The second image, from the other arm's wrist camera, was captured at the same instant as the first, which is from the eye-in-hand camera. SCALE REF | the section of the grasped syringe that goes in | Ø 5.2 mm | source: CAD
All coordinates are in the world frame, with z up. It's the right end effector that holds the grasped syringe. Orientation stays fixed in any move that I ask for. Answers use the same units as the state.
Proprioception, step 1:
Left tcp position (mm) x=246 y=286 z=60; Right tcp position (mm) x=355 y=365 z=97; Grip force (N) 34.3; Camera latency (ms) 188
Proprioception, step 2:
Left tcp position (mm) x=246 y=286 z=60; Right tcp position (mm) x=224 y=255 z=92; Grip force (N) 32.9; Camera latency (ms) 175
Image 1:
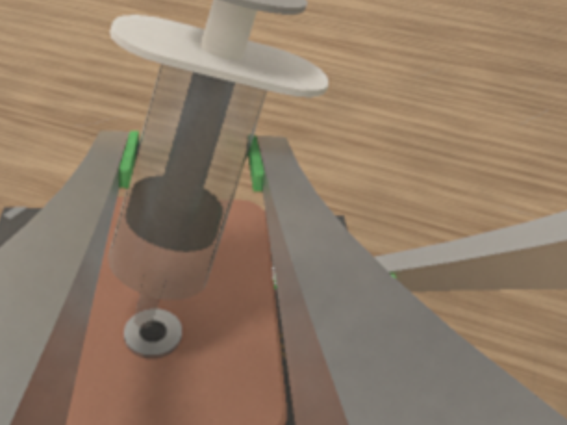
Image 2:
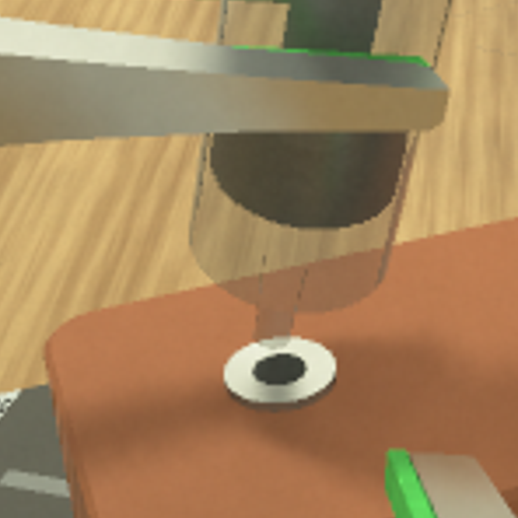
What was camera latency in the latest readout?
175 ms
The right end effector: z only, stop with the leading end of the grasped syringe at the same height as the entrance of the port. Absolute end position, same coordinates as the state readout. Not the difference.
x=224 y=255 z=89
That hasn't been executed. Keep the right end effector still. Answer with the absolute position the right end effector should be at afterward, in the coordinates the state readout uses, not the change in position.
x=224 y=255 z=92
